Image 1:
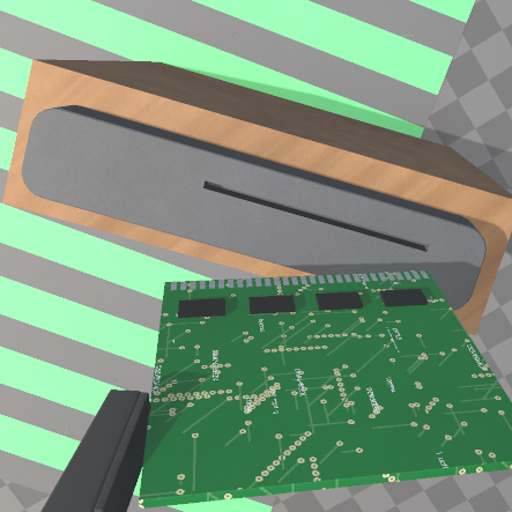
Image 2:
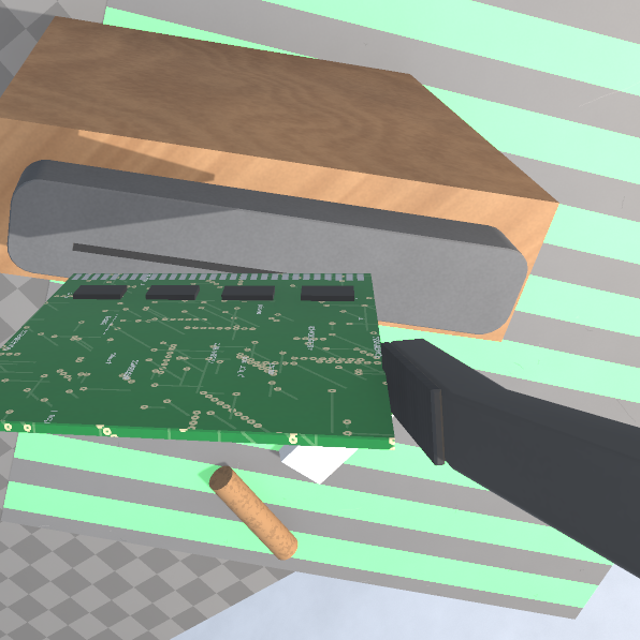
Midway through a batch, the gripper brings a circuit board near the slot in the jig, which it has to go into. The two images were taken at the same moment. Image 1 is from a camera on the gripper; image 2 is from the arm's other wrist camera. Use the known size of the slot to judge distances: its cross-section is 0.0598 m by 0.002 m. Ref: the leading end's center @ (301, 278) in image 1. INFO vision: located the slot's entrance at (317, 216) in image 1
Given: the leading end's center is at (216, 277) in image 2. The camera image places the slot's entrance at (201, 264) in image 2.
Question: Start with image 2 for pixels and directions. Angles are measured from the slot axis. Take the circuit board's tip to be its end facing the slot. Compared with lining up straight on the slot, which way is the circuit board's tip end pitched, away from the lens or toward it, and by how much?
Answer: Away from the lens, 11°
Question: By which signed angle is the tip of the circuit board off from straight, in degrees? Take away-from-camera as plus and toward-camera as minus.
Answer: +11°
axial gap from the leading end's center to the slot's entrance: 22.6 mm
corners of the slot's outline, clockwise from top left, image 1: (207, 181), (427, 244), (425, 251), (205, 188)
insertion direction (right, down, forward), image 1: [0.00, -0.17, 0.99]
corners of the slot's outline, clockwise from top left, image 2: (75, 243), (326, 278), (324, 286), (74, 250)
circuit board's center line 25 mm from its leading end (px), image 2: (195, 325)
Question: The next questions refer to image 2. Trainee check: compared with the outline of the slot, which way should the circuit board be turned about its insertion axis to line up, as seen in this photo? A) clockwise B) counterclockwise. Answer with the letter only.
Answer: A
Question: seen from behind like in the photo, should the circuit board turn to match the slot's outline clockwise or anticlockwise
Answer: clockwise
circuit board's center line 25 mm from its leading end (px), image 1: (317, 342)
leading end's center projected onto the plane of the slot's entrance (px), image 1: (306, 251)
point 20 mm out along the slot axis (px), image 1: (313, 236)
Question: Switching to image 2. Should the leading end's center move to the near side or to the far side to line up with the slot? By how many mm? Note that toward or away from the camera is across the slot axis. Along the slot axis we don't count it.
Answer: 9.2 mm to the far side
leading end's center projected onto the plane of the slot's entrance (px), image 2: (209, 228)
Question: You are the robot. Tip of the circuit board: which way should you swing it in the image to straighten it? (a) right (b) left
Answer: b
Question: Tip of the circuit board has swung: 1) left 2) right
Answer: 2
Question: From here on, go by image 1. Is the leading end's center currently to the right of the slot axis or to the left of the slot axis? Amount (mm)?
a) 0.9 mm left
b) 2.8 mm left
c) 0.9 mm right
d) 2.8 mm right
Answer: b
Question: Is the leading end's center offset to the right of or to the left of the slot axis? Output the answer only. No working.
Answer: left
